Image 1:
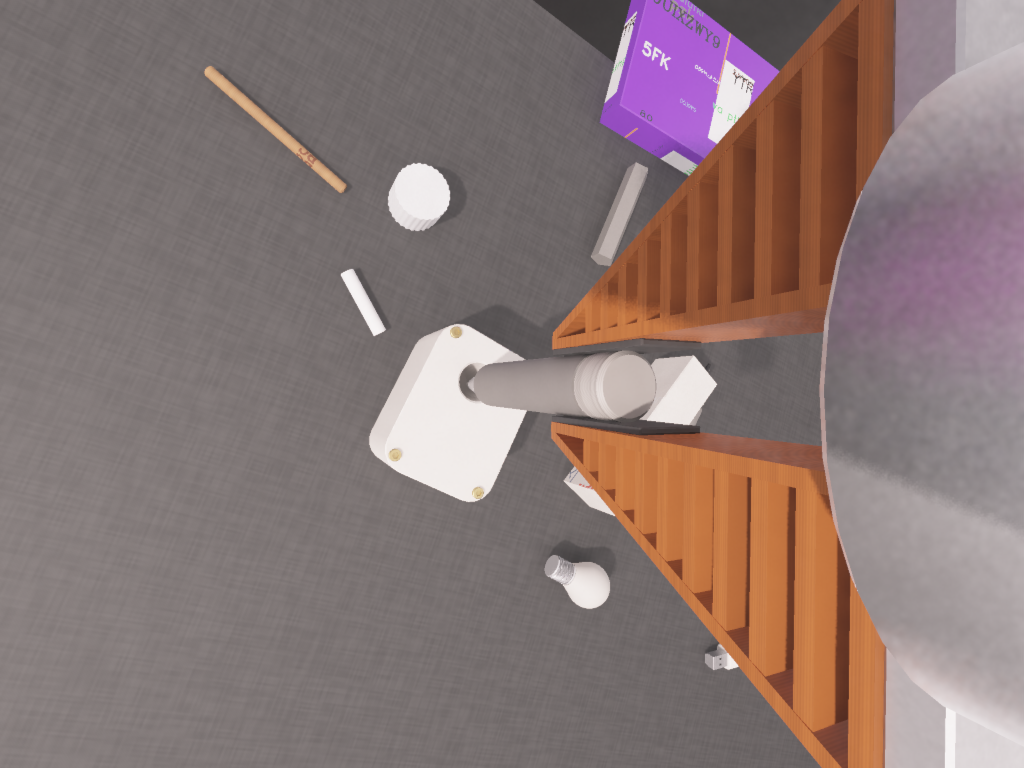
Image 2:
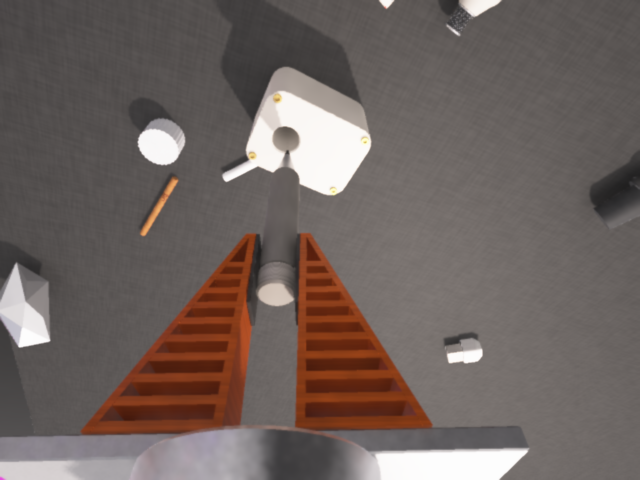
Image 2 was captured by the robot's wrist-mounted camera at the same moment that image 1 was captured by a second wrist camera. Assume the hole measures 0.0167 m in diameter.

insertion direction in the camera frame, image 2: [0.00, -0.66, 0.75]
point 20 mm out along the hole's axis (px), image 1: [496, 381]
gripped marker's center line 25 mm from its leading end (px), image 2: [285, 173]
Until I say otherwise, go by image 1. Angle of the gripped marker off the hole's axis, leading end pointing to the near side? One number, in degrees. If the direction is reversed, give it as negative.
-1
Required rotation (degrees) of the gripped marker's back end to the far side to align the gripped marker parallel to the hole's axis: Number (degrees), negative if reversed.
1
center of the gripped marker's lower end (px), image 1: [467, 384]
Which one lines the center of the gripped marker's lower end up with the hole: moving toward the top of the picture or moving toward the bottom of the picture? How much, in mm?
0.8 mm up
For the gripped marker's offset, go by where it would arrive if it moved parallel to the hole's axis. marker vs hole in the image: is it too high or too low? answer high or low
low
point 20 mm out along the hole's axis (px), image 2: [283, 156]
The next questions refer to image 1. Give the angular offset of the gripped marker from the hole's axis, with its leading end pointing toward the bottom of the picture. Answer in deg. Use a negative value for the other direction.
-1
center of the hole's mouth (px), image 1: [478, 382]
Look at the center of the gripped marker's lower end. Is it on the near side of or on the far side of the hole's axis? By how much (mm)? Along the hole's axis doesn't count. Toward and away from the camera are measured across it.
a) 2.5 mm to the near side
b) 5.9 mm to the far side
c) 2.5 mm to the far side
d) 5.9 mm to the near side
d
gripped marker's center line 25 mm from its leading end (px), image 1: [488, 384]
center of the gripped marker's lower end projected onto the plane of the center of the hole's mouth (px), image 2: [288, 148]
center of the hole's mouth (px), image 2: [285, 139]
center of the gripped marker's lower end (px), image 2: [287, 151]
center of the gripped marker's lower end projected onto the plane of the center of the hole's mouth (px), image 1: [465, 384]
